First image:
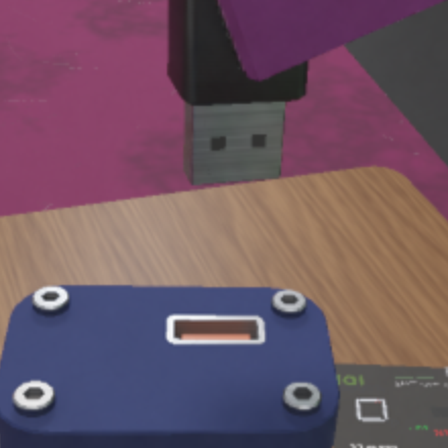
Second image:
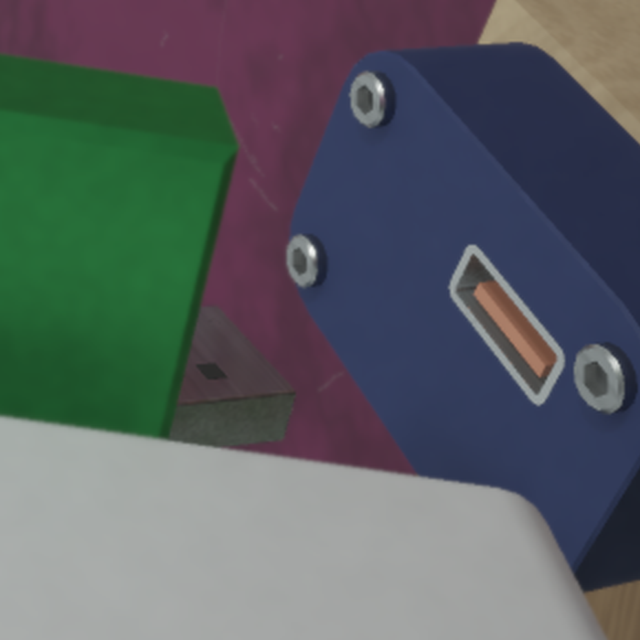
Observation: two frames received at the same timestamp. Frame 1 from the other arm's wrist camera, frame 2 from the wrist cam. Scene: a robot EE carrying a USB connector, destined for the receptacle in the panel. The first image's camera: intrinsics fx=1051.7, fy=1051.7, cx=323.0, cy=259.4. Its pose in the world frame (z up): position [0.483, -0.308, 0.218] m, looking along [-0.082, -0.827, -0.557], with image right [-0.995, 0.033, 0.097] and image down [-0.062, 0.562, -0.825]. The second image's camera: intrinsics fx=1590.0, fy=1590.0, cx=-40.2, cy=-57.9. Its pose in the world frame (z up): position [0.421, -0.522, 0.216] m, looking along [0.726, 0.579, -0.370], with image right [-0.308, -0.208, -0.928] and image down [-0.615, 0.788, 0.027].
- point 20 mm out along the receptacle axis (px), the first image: (222,211)
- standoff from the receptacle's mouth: 25.6 mm
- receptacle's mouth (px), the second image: (504,322)
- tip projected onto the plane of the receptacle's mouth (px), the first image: (223,330)
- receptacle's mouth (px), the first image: (216,329)
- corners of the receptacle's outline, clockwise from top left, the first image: (173,319), (257,320), (259,340), (173,339)
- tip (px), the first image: (231,175)
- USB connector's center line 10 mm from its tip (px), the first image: (235,103)
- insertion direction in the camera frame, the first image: [-0.10, 0.83, 0.56]
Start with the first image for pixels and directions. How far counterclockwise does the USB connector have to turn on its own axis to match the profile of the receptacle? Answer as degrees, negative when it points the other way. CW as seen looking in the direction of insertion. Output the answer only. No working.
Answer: -13
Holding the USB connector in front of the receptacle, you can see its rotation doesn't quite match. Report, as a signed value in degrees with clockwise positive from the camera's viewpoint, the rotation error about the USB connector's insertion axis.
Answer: -13 degrees
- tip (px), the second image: (250,370)
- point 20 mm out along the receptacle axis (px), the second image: (305,351)
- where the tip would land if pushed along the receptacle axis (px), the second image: (511,331)
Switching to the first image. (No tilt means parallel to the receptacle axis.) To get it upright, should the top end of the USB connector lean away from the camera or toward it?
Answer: toward
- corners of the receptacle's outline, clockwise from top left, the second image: (473,251), (559,357), (537,397), (454,290)
